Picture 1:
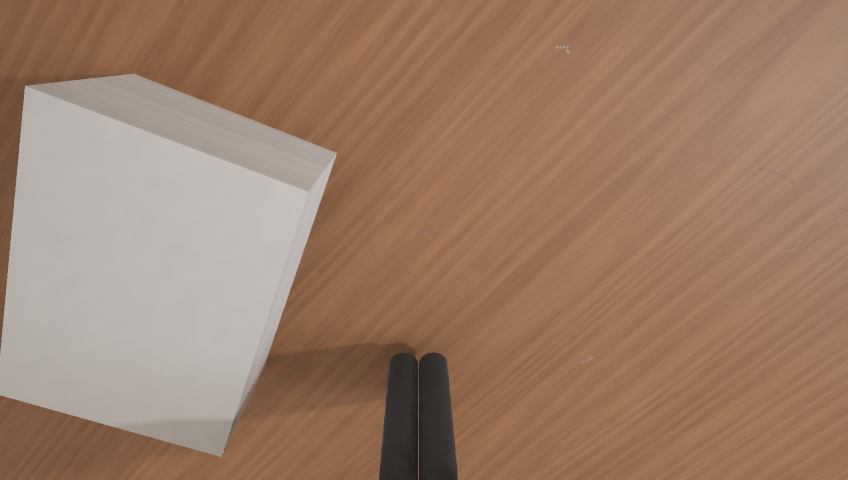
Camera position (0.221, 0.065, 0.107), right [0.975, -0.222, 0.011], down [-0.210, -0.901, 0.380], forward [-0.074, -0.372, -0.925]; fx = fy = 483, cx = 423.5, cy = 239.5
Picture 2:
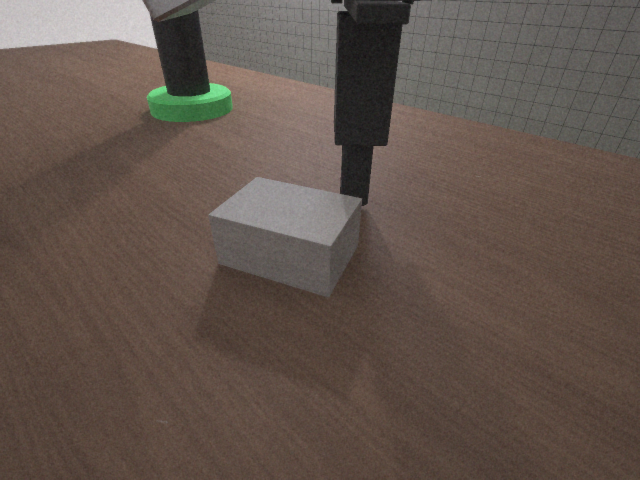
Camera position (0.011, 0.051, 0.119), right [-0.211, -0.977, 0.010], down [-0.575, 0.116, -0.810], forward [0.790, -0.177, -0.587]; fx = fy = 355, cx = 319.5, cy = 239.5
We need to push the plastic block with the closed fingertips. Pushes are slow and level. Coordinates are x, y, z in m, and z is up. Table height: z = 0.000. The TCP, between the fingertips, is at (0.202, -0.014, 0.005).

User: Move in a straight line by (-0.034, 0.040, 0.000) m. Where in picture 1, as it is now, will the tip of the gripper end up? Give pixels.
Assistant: (237, 267)

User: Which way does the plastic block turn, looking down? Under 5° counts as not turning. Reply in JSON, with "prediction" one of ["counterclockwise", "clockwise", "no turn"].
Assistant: {"prediction": "no turn"}

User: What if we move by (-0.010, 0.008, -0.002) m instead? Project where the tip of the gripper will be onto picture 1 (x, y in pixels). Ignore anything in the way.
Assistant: (372, 354)

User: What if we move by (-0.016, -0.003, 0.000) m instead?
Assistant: (363, 398)

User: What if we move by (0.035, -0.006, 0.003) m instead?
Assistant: (559, 376)
